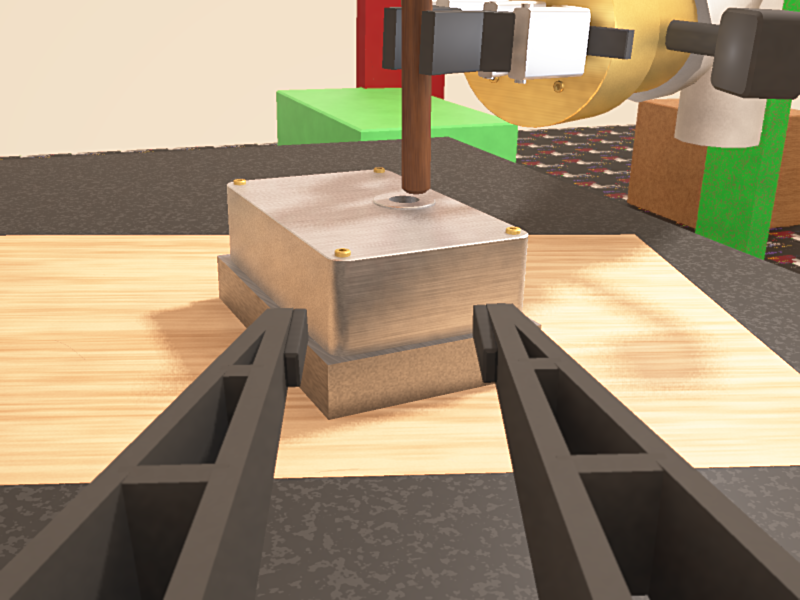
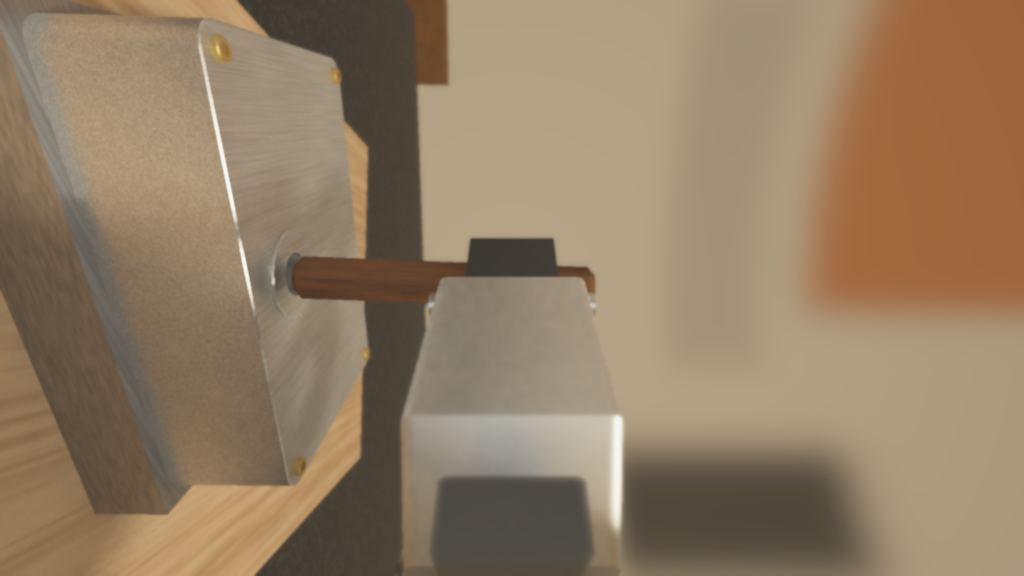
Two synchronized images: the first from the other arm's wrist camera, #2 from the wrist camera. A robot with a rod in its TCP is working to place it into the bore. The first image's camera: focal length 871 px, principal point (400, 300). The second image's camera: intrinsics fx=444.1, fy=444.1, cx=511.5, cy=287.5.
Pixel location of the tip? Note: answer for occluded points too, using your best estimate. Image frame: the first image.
(415, 192)

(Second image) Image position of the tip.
(297, 277)

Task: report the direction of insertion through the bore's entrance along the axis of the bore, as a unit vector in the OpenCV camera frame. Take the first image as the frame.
[-0.02, 0.94, 0.35]

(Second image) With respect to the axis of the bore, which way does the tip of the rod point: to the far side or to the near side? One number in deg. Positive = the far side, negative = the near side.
-1

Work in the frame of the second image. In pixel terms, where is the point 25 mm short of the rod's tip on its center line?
(392, 280)

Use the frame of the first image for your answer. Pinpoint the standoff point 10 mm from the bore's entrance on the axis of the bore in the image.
(404, 174)

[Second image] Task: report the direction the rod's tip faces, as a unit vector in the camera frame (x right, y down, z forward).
[-1.00, -0.04, -0.04]

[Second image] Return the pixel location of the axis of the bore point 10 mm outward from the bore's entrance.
(332, 274)

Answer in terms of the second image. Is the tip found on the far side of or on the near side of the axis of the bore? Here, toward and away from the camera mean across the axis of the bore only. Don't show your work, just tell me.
Near side

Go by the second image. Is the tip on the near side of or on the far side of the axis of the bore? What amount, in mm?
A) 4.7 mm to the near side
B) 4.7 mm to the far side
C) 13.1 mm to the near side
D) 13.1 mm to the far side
A

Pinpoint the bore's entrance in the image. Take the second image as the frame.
(296, 274)

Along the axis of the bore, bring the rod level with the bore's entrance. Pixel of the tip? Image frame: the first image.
(415, 198)

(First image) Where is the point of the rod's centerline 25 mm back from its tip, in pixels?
(416, 128)

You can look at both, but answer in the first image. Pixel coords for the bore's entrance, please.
(404, 199)

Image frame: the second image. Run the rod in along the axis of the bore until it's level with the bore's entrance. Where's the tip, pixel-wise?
(287, 277)

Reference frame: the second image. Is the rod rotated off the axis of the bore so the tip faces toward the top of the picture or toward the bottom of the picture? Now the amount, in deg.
1 degree up
